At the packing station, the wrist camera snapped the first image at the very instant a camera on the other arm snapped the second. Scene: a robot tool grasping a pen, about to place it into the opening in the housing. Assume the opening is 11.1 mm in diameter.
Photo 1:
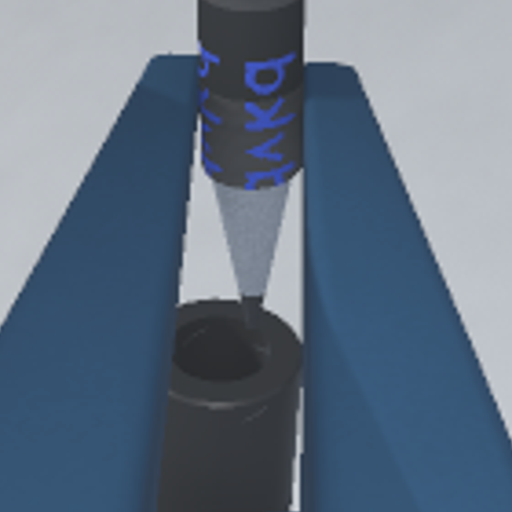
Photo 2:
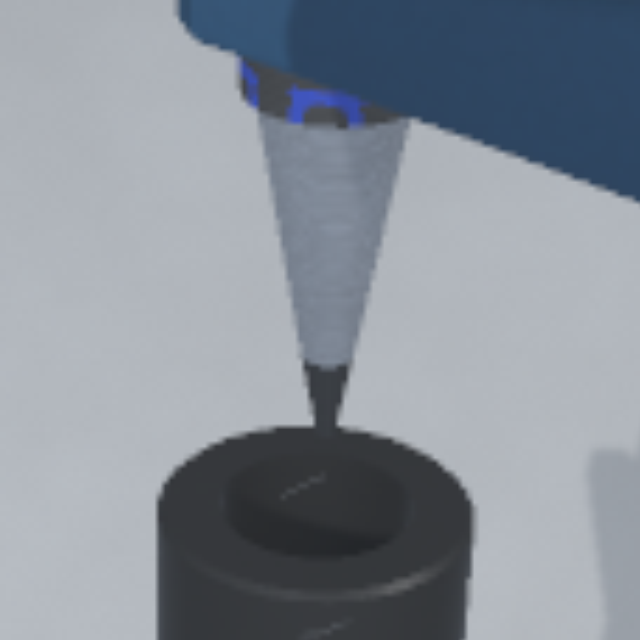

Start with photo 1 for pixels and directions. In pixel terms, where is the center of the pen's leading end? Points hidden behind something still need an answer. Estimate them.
(252,326)
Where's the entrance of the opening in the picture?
(219,348)
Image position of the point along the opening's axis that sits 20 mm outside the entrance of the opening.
(223,201)
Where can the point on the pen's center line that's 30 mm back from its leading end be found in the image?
(251,93)
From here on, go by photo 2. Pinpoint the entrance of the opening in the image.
(316,503)
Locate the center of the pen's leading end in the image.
(325,433)
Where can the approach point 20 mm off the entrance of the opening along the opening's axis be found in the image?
(329,186)
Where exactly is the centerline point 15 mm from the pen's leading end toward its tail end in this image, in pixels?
(331,204)
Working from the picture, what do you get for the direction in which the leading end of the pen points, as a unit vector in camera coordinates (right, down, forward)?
[-0.03, 0.85, 0.53]
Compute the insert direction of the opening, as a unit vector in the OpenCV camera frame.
[-0.04, 0.86, 0.50]
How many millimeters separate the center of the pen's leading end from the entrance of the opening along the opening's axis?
2.5 mm
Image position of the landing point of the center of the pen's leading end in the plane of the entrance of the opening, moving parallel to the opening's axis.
(323,470)
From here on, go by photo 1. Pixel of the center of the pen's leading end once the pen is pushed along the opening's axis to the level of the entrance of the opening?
(251,343)
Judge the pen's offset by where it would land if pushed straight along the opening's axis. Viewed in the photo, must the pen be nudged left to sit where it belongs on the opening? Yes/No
Yes
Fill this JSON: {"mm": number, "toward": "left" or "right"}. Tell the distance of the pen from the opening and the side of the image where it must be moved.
{"mm": 3.5, "toward": "left"}
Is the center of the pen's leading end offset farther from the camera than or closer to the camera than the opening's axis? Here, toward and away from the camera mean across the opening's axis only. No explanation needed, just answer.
farther
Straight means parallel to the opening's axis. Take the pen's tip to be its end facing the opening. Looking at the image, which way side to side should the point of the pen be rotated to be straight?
Left
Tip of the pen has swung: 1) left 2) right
2
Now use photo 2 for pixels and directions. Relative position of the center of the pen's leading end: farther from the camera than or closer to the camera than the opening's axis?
farther
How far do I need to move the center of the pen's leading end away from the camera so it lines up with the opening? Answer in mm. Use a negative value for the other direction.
-3.6
